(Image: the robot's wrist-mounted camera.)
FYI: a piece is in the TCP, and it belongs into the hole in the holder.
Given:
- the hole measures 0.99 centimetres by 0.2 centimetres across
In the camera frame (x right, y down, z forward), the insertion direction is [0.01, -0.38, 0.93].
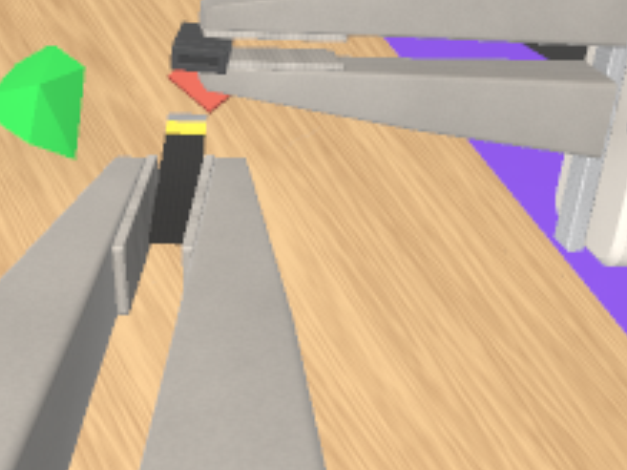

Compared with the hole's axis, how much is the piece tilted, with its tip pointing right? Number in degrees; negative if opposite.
-5
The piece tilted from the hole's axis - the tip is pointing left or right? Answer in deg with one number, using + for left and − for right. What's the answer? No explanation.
5
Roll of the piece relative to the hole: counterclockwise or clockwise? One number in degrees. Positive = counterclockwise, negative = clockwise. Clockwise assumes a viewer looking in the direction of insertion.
2
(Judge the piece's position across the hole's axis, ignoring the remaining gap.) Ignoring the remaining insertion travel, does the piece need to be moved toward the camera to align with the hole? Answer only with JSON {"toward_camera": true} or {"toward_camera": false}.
{"toward_camera": true}
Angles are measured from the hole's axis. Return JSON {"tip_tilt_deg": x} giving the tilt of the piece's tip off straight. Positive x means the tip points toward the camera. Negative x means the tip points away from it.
{"tip_tilt_deg": 4}
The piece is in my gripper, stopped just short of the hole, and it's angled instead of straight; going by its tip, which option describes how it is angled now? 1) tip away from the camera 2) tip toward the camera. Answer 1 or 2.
2
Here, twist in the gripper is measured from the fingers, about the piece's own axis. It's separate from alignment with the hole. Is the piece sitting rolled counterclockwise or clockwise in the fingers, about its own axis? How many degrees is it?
clockwise, 3°
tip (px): [187, 115]
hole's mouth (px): [198, 60]
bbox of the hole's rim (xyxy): [178, 55, 218, 66]
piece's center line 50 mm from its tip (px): [173, 233]
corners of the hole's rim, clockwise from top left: [179, 55], [218, 59], [217, 66], [178, 62]
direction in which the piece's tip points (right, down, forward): [-0.05, -0.46, 0.89]
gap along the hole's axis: 21 mm
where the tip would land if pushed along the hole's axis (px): [197, 86]
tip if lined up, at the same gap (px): [189, 88]
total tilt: 6°
